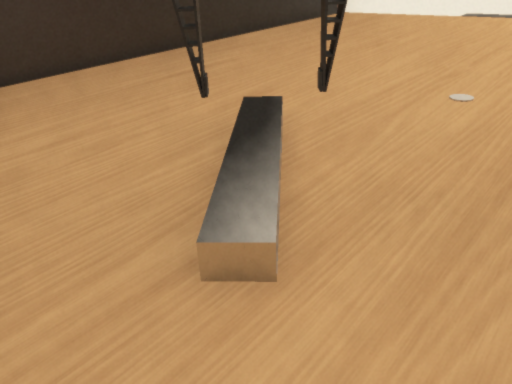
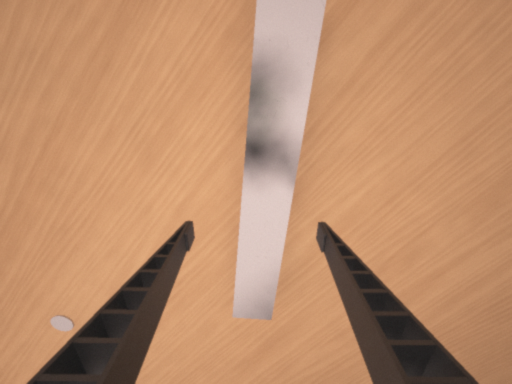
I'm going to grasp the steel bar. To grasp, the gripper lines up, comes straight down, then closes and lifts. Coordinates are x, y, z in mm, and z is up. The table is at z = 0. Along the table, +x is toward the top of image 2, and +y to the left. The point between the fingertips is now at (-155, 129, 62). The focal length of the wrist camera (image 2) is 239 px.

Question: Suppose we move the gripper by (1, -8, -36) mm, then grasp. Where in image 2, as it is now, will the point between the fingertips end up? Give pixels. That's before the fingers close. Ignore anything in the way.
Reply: (266, 203)

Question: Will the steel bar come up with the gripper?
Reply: No.

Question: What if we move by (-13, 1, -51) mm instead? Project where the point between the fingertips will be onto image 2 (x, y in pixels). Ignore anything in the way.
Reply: (254, 209)

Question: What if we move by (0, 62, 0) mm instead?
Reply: (157, 229)

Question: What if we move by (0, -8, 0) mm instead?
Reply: (268, 229)

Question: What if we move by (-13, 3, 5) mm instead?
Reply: (251, 251)
